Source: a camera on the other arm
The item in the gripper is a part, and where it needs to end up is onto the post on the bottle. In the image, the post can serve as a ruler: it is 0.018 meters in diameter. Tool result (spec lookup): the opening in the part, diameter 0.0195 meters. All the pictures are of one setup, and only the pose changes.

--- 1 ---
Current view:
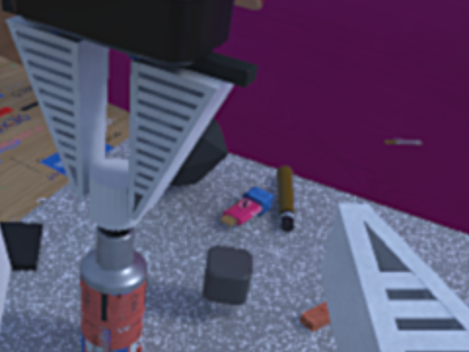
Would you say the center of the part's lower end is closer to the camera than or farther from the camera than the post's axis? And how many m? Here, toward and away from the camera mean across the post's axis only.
0.0000 m
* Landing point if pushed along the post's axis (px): [115, 227]
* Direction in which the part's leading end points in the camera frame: [-0.07, 0.76, 0.65]

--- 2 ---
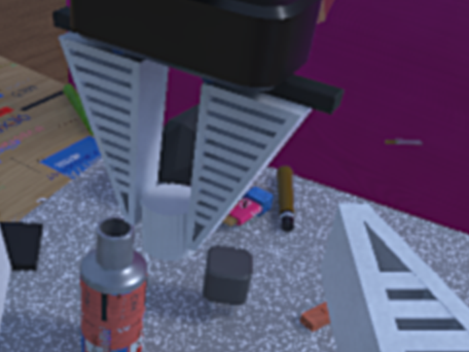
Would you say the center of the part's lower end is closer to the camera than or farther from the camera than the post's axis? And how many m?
0.0240 m closer
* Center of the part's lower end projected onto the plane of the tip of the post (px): [168, 264]
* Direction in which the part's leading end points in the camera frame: [0.01, 0.79, 0.61]

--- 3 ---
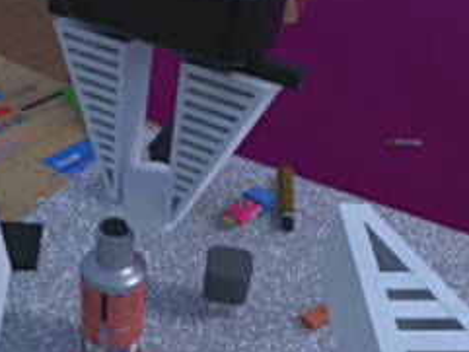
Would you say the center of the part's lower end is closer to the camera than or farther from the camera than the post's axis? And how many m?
0.0001 m closer
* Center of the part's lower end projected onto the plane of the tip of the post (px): [150, 229]
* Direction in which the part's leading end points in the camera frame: [0.01, 0.68, 0.73]

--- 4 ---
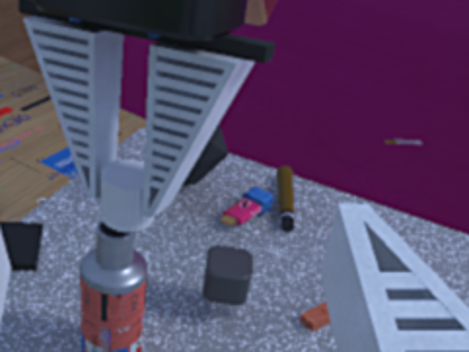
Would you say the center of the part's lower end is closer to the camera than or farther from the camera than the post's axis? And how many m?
0.0033 m closer
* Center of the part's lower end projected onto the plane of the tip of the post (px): [126, 232]
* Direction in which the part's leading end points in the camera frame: [-0.09, 0.75, 0.66]

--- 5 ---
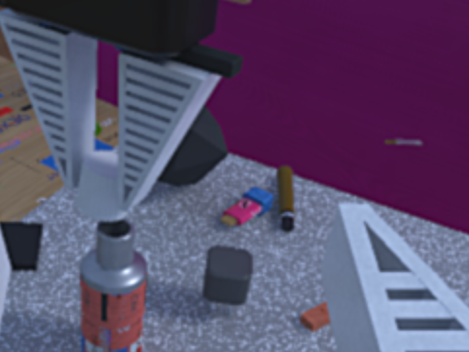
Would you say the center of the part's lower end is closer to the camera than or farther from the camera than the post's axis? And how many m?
0.0048 m farther
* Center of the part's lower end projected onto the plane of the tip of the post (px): [102, 220]
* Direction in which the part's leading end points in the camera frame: [-0.22, 0.77, 0.59]
